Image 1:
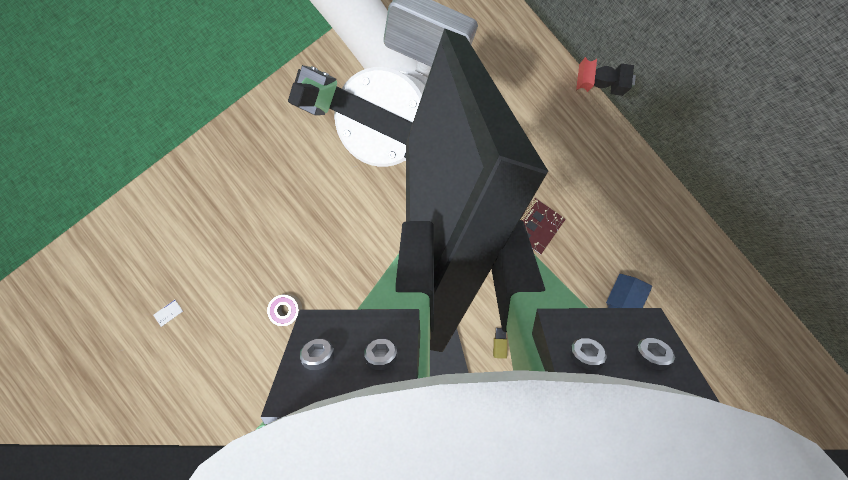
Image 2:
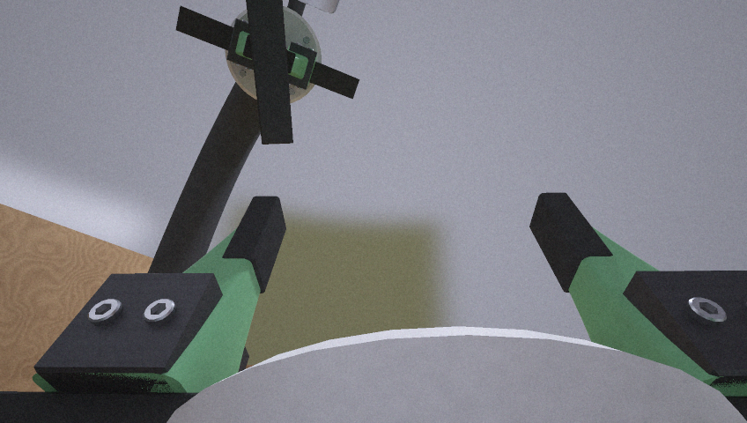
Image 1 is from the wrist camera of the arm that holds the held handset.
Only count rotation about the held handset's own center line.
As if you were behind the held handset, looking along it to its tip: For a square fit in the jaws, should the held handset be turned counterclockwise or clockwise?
counterclockwise

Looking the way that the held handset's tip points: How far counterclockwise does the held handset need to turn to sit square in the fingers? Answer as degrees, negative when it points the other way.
21

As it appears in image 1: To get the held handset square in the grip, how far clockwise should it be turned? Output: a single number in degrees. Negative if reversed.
-21

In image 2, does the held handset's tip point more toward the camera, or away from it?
toward

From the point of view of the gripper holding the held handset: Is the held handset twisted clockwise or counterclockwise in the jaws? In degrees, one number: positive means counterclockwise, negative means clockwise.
-21
